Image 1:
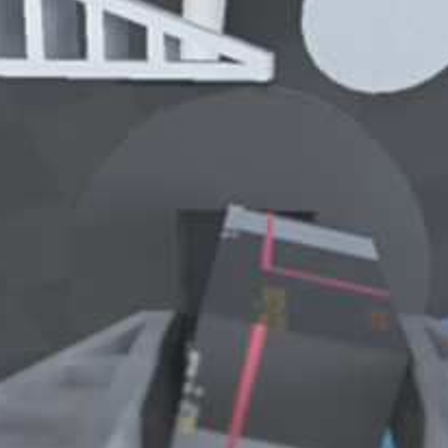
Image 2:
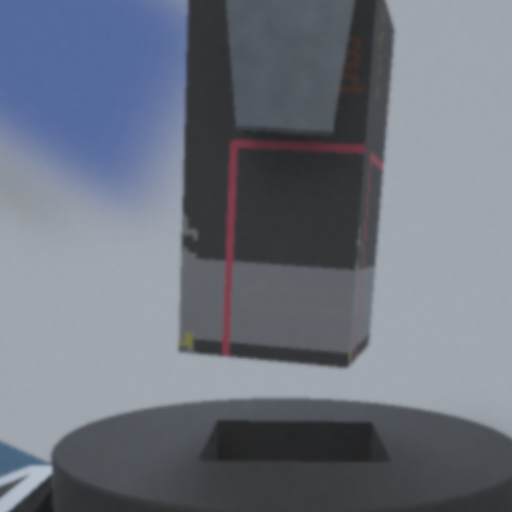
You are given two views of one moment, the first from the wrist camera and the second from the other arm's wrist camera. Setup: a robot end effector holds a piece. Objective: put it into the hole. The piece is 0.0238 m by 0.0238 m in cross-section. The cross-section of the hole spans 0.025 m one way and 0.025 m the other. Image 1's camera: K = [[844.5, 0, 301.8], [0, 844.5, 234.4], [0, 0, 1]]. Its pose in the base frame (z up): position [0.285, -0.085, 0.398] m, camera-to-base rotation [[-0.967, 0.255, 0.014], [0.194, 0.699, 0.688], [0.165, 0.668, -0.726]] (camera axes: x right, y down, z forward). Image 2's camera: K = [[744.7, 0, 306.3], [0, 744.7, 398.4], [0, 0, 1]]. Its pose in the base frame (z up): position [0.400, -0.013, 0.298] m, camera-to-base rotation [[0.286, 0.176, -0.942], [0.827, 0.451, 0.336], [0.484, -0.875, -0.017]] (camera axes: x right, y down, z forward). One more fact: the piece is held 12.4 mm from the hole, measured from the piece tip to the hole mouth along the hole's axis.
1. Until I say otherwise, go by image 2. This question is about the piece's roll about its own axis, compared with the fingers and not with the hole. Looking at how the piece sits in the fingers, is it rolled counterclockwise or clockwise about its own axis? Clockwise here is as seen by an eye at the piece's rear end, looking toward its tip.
Clockwise

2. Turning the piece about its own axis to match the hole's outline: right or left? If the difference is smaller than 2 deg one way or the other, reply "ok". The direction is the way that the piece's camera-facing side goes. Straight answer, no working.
Right
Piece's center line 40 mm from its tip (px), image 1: (282, 397)

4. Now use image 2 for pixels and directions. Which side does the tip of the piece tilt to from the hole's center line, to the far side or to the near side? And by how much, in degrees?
Far side, 2.0 deg

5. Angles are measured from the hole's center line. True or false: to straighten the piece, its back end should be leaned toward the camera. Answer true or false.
false
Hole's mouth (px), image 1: (247, 277)
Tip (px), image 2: (281, 348)
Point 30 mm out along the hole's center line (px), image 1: (244, 335)
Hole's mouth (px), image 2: (294, 438)
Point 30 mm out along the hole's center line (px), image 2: (297, 227)
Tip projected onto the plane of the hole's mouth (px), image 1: (282, 266)
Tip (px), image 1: (284, 286)

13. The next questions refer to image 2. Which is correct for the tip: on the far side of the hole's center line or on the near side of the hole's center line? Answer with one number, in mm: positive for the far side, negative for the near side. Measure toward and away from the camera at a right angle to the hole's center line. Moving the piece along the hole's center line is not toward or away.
+6.5
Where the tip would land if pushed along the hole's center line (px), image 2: (280, 428)
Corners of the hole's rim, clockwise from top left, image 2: (217, 420), (372, 421), (392, 462), (197, 460)

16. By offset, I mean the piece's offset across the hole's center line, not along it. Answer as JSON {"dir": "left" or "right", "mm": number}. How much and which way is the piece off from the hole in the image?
{"dir": "left", "mm": 2.1}

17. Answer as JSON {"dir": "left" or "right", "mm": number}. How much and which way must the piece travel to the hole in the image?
{"dir": "right", "mm": 2.1}

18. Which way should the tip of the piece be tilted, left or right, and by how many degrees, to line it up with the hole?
Right, 2.7 degrees

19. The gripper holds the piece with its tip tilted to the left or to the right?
The tip is tilted to the left.
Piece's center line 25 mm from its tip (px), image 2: (291, 176)
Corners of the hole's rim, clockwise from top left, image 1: (177, 209), (317, 210), (313, 341), (179, 341)
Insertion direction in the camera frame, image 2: [-0.02, 0.98, 0.18]
